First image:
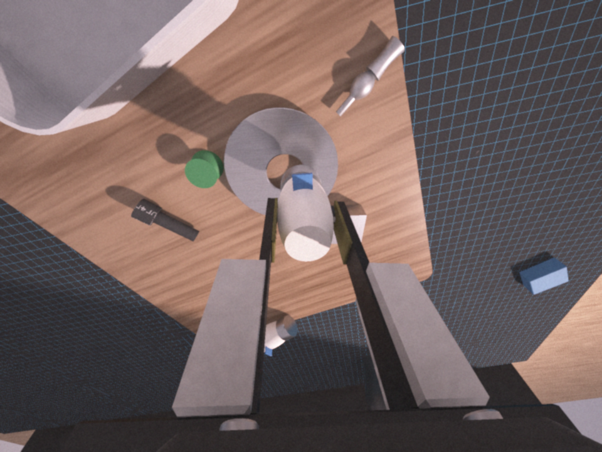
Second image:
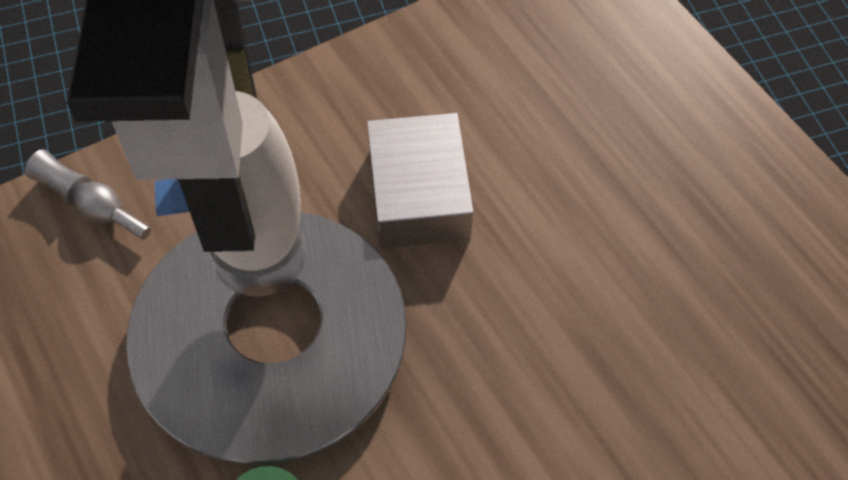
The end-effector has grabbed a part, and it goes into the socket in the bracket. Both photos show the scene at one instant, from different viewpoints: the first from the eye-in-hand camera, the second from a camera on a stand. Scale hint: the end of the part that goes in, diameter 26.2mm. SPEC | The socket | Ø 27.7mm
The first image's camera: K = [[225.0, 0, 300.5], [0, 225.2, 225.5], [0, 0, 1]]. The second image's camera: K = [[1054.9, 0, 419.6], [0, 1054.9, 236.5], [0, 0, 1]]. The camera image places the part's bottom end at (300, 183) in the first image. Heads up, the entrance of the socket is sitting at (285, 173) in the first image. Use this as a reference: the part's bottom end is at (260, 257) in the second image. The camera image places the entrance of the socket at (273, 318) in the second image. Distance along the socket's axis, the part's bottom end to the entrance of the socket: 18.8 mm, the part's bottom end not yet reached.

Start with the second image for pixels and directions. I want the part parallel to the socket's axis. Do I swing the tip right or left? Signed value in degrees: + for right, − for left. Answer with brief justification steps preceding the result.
Tip at (260, 257)
10 mm back along its center line: (255, 239)
If it were straight, that would be at (255, 239)
The difference has a component of 0.0 px left
At about 3.69 px/mm, that's 0.0 / 3.69 = 0.0 mm
Its back end leans asin(0.0 / 10) = 0° that way
So: 0
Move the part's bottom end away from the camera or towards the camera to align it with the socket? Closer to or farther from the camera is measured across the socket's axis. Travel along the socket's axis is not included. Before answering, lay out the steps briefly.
The second image: tip at (260, 257), socket at (273, 318)
The first image: tip at (300, 183), socket at (285, 173)
Let g be the gap along the axis, d the offset away from the second image's camera, and s the offset to the right in the second image
s ≈ 1.0 mm
In the second image it looks 17.5 mm out along the axis: 0.46 g + 0.89 d = 17.5
In the first image it looks 9.9 mm across the axis (right is positive): 0.97 d + 0.24 s = 9.9
Solving: g = 18.8 mm, d = 10.0 mm
So: towards
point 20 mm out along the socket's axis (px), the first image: (285, 185)
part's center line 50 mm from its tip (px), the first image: (306, 228)
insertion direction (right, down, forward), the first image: [-0.05, -0.58, 0.81]
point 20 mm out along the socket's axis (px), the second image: (264, 286)
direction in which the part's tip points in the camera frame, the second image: [0.00, 0.51, 0.86]
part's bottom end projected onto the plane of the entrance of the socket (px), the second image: (268, 288)
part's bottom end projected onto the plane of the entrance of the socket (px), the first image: (299, 172)
